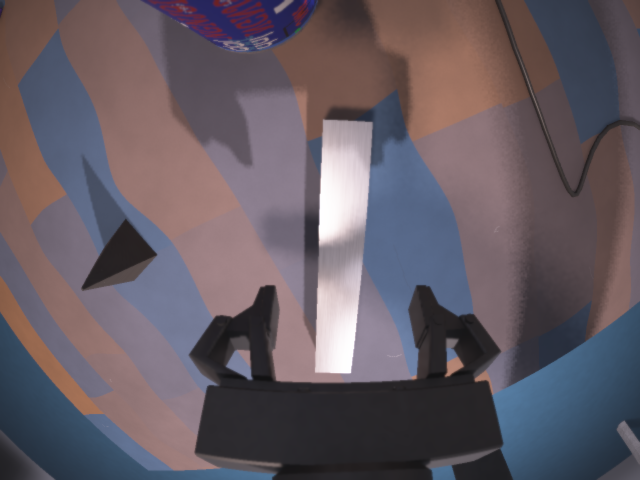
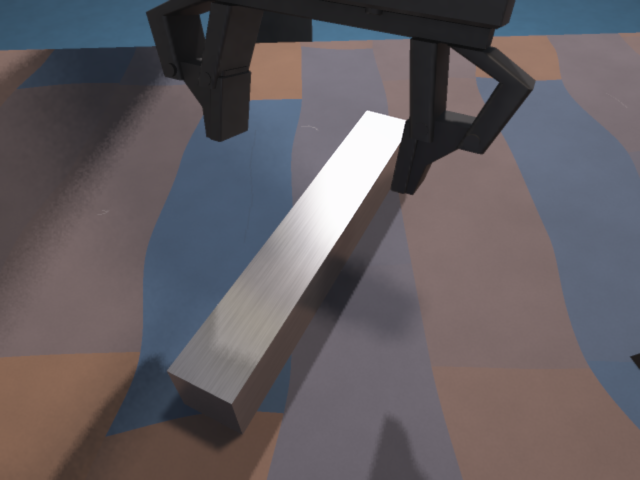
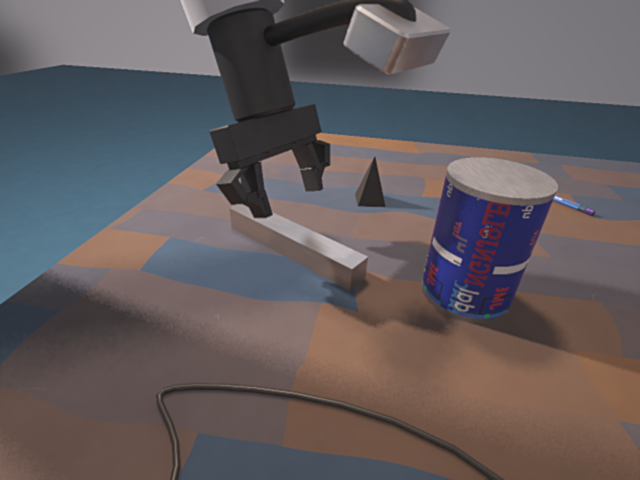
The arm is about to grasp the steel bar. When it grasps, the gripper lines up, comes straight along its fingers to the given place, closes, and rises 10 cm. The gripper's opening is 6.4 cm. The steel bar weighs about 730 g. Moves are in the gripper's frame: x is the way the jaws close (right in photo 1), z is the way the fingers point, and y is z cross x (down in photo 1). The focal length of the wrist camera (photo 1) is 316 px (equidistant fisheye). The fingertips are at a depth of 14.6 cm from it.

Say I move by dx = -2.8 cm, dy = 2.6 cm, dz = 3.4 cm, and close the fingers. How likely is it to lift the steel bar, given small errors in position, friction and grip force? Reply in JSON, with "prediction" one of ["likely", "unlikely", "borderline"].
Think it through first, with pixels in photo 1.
Open fingertips: (242, 279) and (347, 281)
Their height above the table: 1.3 cm
Way in: a finger hits the steel bar at (348, 310).
Answer: {"prediction": "unlikely"}

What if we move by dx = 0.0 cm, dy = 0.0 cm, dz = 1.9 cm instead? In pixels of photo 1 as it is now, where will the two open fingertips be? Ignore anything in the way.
(281, 269) and (405, 269)

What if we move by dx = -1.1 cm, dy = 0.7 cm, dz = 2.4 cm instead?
(263, 271) and (380, 271)
